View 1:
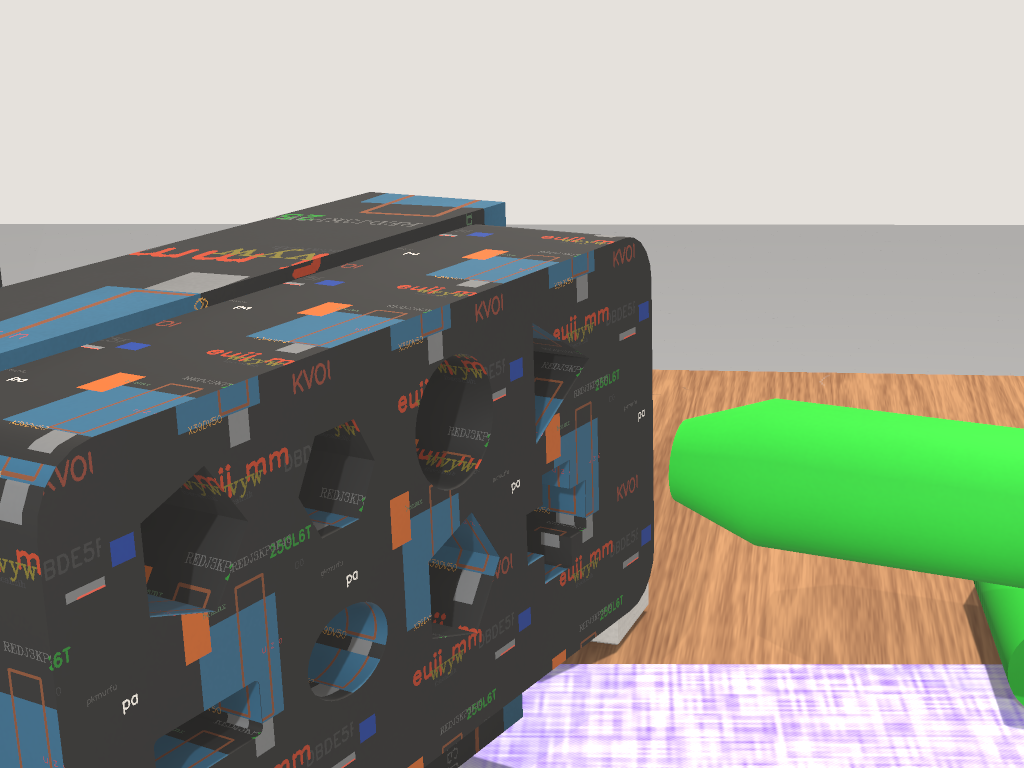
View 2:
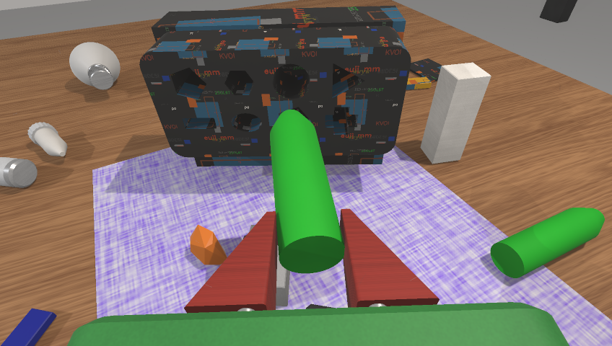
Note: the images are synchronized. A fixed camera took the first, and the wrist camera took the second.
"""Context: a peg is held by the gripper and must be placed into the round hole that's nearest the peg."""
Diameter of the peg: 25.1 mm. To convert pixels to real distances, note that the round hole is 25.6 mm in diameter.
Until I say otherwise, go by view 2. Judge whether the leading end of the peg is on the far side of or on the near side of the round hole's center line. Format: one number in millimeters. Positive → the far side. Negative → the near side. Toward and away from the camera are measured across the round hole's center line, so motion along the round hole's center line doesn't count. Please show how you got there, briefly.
View 2: tip at (290, 120), round hole at (291, 82)
View 1: tip at (682, 460), round hole at (455, 422)
Let g be the gap along the axis, d the offset away from view 2's camera, and s the offset to the right in view 2
s ≈ 1.8 mm
In view 2 it looks 20.9 mm out along the axis: 0.44 g + 0.9 d - 0.01 s = 20.9
In view 1 it looks 39.5 mm out along the axis: 0.84 g + 0.12 d + 0.53 s = 39.5
Solving: g = 45.8 mm, d = 0.9 mm
So: 0.9
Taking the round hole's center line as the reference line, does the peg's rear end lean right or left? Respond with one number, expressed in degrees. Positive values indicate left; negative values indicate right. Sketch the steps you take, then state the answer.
Tip at (290, 120)
50 mm back along its center line: (300, 181)
If it were straight, that would be at (285, 179)
The difference has a component of 15.5 px right
At about 2.18 px/mm, that's 15.5 / 2.18 = 7.1 mm
Its rear end leans asin(7.1 / 50) = 8° that way, so its tip points left
So: -8
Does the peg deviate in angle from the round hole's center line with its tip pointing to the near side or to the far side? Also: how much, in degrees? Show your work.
Tip at (290, 120)
50 mm back along its center line: (300, 181)
If it were straight, that would be at (285, 179)
The difference has a component of 1.0 px to the far side
At about 1.59 px/mm, that's 1.0 / 1.59 = 0.6 mm
Its rear end leans asin(0.6 / 50) = 1° that way, so its tip points to the near side
So: near side, 1°
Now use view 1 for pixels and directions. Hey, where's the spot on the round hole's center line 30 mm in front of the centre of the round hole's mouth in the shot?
(596, 444)
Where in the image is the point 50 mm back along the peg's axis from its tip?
(980, 502)
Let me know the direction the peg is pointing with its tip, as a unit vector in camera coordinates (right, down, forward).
[-0.91, -0.12, 0.39]
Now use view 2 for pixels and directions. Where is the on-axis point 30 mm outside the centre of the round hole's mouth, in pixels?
(288, 104)
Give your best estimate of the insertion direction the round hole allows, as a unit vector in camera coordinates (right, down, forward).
[0.01, -0.66, 0.75]
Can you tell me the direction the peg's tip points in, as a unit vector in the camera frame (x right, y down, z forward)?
[-0.13, -0.68, 0.72]
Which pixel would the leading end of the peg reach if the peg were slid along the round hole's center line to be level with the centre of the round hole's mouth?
(293, 83)
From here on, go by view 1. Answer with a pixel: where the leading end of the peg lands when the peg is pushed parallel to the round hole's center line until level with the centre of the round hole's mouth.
(461, 424)
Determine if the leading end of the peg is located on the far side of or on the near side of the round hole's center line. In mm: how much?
far side, 1.9 mm
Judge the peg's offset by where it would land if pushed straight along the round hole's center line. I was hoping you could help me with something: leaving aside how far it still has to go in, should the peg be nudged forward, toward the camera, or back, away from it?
forward
